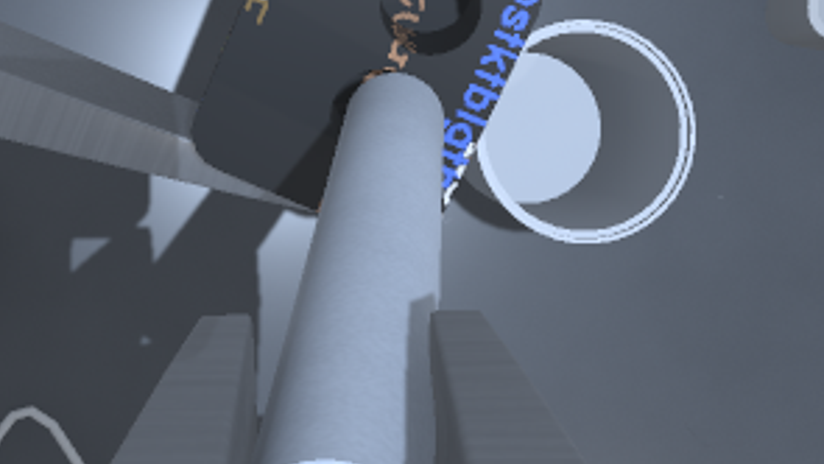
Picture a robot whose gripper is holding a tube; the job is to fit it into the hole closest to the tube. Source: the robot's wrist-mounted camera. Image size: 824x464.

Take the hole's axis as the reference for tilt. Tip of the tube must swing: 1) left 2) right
1
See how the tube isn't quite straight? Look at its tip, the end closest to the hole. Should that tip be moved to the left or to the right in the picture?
Left
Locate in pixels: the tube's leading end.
(394, 120)
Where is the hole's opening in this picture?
(379, 117)
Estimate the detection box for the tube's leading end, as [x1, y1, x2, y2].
[346, 73, 444, 166]
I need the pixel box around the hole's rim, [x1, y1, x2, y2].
[330, 69, 429, 164]
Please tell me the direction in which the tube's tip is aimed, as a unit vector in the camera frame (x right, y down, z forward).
[0.13, -0.21, 0.97]
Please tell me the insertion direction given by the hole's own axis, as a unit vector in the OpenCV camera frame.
[0.06, -0.20, 0.98]
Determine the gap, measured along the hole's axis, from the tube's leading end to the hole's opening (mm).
1.6
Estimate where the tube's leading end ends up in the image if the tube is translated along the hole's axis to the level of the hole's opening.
(394, 117)
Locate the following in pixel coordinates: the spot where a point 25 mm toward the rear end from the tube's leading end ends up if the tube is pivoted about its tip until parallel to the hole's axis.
(399, 168)
